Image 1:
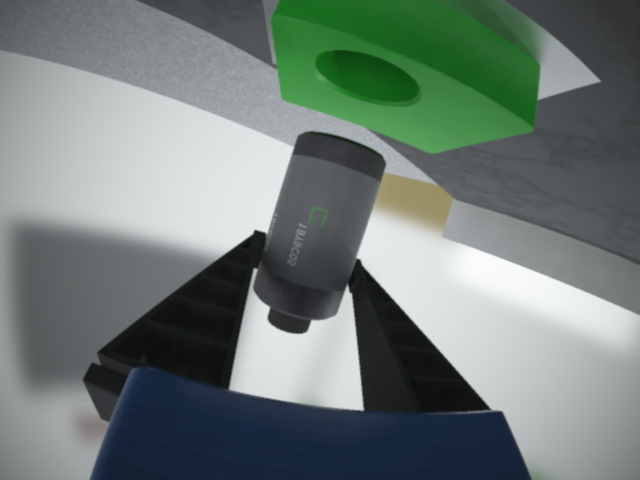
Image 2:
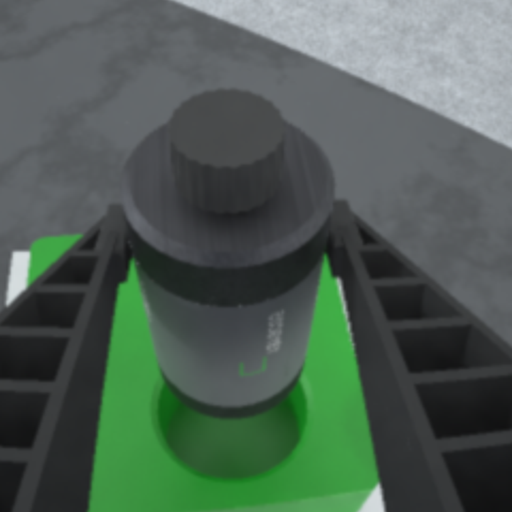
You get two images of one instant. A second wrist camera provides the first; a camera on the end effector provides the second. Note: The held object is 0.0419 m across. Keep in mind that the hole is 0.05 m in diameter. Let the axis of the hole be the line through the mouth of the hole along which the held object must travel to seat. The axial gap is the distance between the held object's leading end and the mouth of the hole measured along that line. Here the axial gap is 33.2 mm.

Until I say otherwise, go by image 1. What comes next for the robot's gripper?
It's lined up and straight, so guide it straight in.
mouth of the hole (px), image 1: (365, 81)
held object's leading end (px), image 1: (343, 146)
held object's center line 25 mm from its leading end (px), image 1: (326, 198)
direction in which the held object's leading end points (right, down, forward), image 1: [0.30, -0.95, -0.13]
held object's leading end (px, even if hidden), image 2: (231, 354)
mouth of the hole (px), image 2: (232, 405)
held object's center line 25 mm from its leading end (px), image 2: (230, 309)
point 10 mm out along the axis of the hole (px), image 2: (232, 393)
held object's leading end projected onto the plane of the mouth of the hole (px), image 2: (232, 399)
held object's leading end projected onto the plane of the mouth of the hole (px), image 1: (363, 82)
